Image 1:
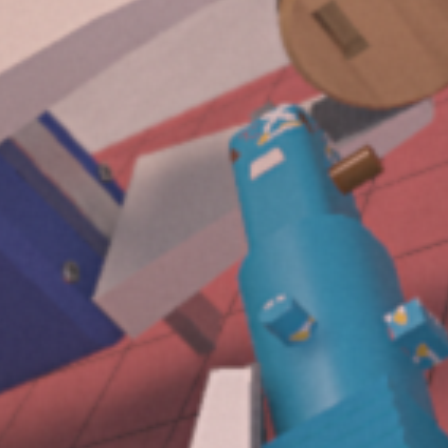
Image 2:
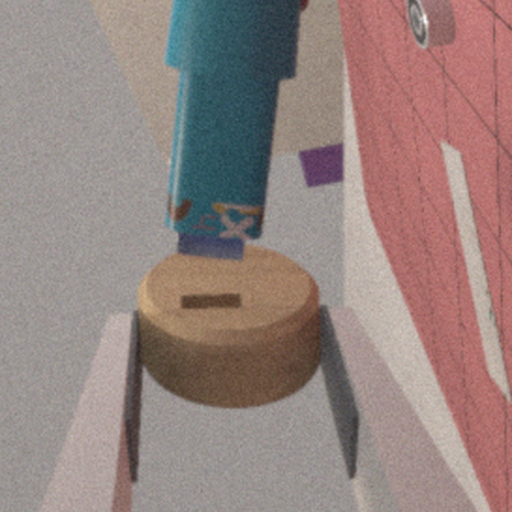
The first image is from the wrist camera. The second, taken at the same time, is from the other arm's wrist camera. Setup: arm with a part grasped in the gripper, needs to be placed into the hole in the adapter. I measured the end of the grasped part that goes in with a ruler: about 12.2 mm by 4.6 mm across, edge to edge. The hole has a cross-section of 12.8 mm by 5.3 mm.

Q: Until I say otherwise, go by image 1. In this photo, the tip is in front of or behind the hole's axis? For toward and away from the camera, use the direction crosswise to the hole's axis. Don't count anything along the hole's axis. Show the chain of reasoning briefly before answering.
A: Image 1: tip at (278, 126), hole at (340, 30)
Image 2: tip at (209, 252), hole at (211, 301)
Let g be the gap along the axis, d the offset away from image 1's camera, and s the offset to the right in image 1
s ≈ -13.7 mm
In image 1 it looks 14.6 mm out along the axis: 0.49 g + 0.87 d + 0.06 s = 14.6
In image 2 it looks 8.5 mm out along the axis: 0.86 g - 0.23 d + 0.46 s = 8.5
Solving: g = 19.1 mm, d = 7.0 mm
Answer: Behind
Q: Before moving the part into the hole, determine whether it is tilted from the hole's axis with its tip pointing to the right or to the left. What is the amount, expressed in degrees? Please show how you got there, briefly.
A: Tip at (278, 126)
50 mm back along its center line: (337, 353)
If it were straight, that would be at (296, 330)
The difference has a component of 36.1 px to the right
At about 7.27 px/mm, that's 36.1 / 7.27 = 5.0 mm
Its back end leans asin(5.0 / 50) = 6° that way, so its tip points to the left
Answer: 6° left
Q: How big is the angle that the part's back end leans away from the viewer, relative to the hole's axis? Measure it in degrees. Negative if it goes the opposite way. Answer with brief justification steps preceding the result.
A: If it were straight, the part would be seen about 34° from end-on
It's seen about 40° from end-on
Its back end leans 40 - 34 = 6° away from the viewer, so its tip points toward the viewer
Answer: 6
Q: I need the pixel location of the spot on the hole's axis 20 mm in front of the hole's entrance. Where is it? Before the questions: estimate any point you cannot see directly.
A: (352, 85)
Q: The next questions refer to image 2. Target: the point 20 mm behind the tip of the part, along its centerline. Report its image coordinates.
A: (220, 148)
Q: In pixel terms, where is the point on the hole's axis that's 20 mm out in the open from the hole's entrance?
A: (207, 213)
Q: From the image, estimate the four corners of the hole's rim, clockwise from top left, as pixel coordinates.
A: (181, 295), (240, 293), (242, 307), (181, 308)
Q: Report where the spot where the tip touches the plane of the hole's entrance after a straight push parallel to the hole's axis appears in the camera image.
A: (213, 345)
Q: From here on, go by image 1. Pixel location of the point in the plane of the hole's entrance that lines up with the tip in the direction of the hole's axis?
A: (273, 71)
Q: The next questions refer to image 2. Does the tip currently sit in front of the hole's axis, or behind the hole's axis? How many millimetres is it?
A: 15.4 mm in front
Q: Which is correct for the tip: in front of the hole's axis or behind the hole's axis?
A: In front
